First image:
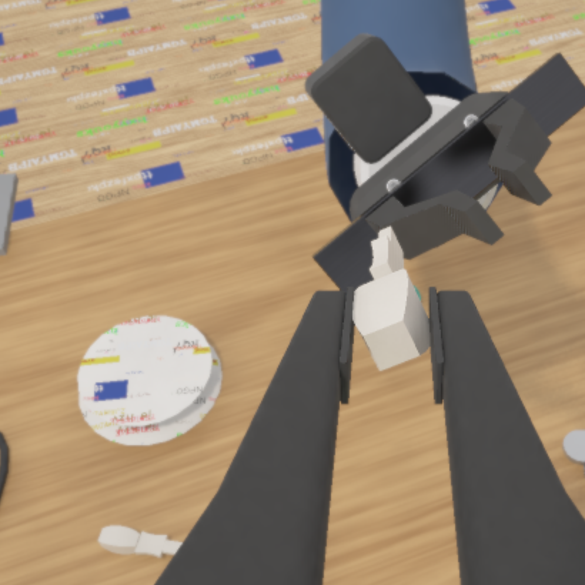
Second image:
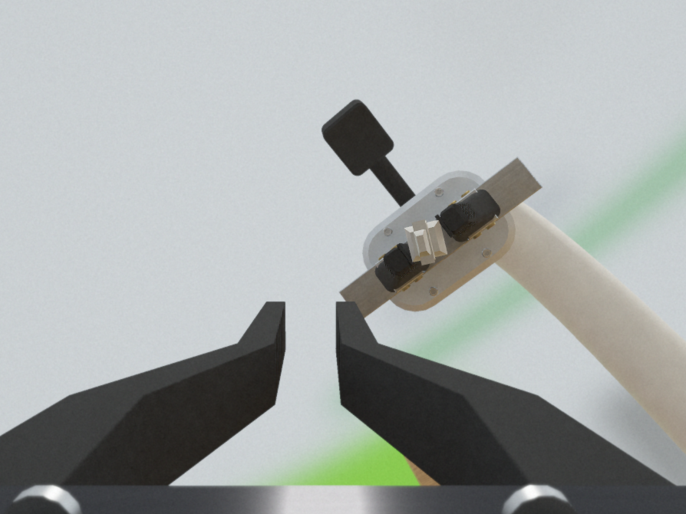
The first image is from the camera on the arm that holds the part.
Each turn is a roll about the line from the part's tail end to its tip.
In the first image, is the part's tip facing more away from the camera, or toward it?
away
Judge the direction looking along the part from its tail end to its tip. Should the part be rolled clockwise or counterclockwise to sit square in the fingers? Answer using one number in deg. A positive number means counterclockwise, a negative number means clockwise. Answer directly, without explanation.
-24
